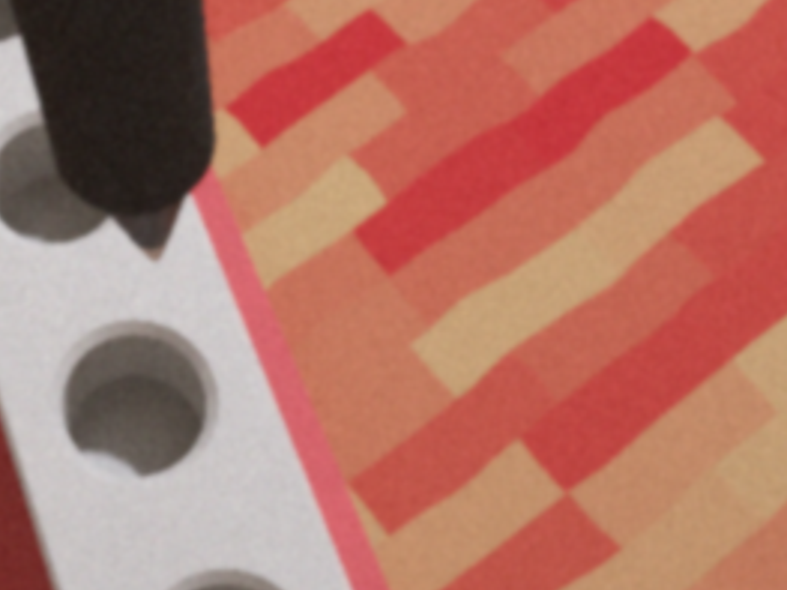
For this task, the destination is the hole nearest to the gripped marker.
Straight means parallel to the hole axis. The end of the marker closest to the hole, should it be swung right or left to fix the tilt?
It should be swung left.

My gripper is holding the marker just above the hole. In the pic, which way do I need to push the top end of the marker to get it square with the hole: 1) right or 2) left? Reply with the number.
1

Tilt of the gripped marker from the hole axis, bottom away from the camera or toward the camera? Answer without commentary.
Toward

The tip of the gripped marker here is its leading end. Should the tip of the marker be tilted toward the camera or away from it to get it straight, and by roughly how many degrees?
Away from the camera, 2°

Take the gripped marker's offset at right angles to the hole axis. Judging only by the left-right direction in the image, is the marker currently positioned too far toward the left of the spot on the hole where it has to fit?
No

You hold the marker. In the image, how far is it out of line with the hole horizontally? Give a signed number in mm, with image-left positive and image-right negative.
-3.9 mm

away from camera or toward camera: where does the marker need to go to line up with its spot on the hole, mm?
away from camera, 5.1 mm

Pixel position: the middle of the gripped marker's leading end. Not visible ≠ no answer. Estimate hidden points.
[155, 255]

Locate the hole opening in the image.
[133, 400]

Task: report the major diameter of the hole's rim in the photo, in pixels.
147 px

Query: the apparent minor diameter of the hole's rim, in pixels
143 px

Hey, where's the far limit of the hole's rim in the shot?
[131, 330]

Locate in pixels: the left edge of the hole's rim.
[60, 403]

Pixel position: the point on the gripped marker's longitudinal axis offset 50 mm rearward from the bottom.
[117, 48]

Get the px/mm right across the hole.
6.0

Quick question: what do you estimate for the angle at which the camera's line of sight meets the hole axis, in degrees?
17°

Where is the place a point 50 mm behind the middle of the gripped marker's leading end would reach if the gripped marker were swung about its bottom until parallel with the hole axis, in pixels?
[151, 59]

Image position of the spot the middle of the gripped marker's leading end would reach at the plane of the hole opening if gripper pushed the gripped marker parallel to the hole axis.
[158, 430]
